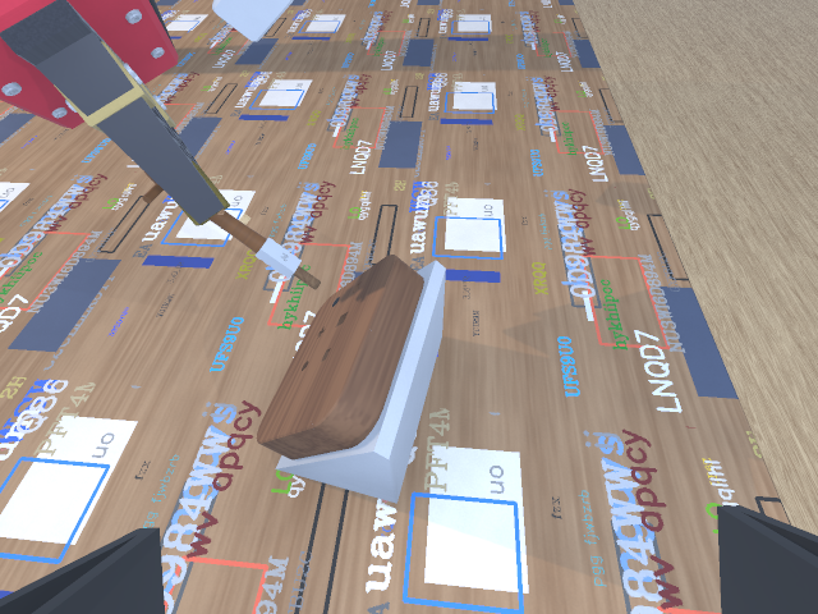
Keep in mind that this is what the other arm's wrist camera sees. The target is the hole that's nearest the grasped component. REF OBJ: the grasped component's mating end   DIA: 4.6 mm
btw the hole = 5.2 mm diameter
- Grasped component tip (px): [318, 285]
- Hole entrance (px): [335, 301]
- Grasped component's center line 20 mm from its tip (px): [279, 259]
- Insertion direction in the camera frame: [0.74, 0.56, 0.39]
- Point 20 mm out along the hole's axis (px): [299, 276]
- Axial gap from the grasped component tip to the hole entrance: 11.4 mm
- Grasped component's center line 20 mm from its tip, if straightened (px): [280, 259]
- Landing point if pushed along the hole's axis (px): [338, 300]

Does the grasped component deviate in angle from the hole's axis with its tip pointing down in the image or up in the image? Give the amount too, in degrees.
Up, 0.2°

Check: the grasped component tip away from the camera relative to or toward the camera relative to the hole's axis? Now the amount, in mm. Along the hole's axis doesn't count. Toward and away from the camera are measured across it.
Hard to tell from this view: probably between 7.0 mm toward and 3.0 mm away. I'd look again from closer, or from another side.
